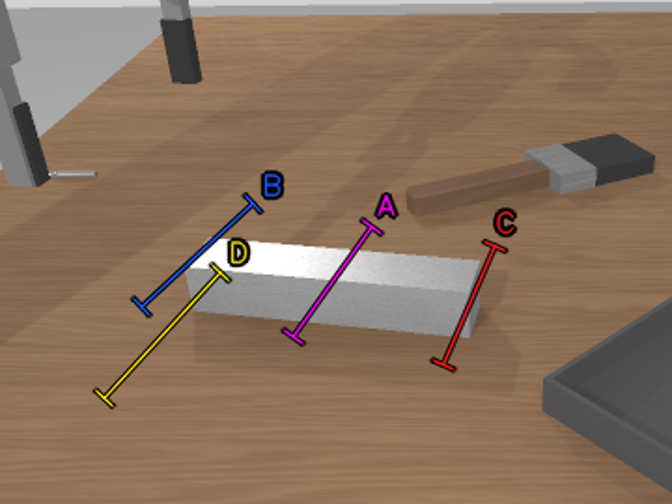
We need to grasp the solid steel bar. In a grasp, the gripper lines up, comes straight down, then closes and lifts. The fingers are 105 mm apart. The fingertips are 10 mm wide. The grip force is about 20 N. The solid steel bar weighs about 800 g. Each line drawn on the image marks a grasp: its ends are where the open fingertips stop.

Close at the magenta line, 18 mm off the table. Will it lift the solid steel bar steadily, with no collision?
Yes.
